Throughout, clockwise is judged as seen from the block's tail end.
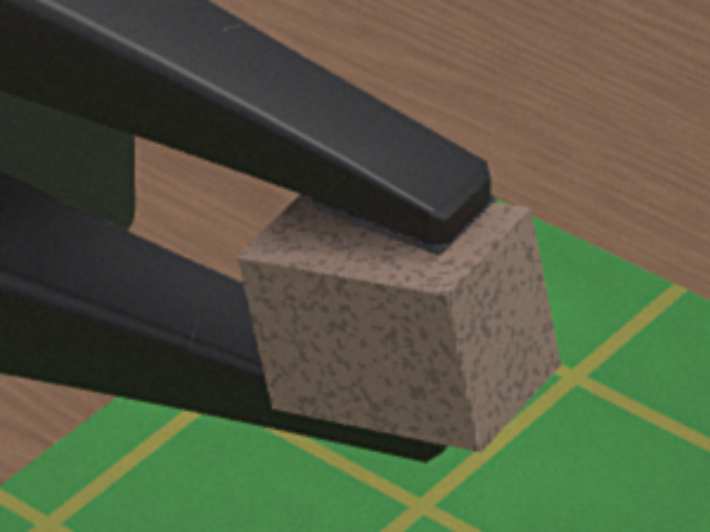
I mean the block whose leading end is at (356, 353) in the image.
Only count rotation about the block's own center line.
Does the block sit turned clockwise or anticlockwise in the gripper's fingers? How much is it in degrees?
12° clockwise

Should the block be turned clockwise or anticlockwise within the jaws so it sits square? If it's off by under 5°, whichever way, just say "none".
Anticlockwise
